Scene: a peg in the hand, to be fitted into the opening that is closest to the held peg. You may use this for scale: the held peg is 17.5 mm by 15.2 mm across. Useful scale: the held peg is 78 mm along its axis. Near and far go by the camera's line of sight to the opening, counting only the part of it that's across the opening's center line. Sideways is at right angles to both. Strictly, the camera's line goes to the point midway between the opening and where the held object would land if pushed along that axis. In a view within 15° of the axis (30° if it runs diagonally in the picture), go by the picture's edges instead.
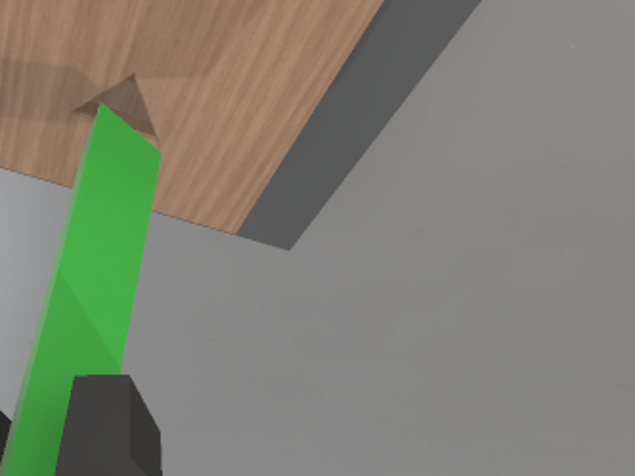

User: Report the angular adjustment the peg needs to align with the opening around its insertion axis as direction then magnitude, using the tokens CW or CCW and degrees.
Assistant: CW 28

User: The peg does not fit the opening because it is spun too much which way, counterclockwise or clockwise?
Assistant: counterclockwise

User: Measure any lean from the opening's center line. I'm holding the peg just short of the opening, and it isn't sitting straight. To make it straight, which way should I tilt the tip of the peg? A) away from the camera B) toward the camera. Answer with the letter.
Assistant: A

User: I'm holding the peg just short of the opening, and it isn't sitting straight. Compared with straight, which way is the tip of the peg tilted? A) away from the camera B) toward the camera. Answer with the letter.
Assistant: B

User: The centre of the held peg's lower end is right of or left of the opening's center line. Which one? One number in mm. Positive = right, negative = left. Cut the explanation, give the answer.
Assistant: 0.0

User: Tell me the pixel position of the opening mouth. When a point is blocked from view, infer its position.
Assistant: (121, 110)

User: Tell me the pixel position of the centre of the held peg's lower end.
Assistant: (115, 137)

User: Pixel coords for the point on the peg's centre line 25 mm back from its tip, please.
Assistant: (92, 234)

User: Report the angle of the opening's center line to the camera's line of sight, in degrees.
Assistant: 45

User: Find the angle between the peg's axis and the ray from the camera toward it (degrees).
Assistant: 50

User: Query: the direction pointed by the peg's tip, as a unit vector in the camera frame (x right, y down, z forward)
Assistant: [0.03, -0.86, 0.51]

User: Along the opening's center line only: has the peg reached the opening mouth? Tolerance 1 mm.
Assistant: No

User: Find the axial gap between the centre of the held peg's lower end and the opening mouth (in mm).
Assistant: 8.0

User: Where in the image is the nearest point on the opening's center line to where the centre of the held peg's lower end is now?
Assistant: (115, 137)

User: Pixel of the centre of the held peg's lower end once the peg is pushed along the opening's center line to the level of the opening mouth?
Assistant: (121, 110)

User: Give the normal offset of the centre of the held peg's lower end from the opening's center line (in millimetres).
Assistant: 0.0
